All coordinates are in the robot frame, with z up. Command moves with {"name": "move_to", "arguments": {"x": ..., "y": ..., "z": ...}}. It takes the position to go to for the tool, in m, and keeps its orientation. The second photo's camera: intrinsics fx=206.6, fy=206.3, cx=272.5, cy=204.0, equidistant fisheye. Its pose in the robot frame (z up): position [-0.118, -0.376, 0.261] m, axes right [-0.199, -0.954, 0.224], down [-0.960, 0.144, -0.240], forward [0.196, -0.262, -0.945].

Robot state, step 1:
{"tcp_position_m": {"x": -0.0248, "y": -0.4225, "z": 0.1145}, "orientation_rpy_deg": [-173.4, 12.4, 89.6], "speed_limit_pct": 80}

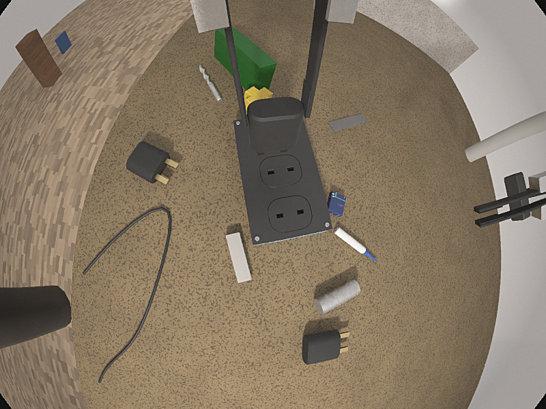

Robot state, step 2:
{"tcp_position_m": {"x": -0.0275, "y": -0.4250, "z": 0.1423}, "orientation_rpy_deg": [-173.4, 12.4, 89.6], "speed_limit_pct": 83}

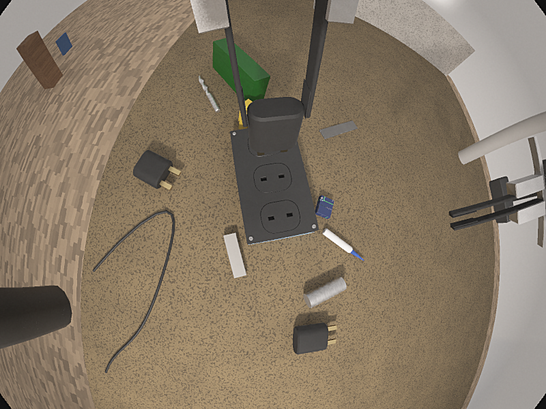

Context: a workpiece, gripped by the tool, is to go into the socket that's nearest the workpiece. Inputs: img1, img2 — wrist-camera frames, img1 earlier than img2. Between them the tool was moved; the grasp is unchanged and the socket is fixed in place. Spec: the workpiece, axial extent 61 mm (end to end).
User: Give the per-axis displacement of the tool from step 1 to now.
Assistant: {"x": -0.0027, "y": -0.0025, "z": 0.0278}
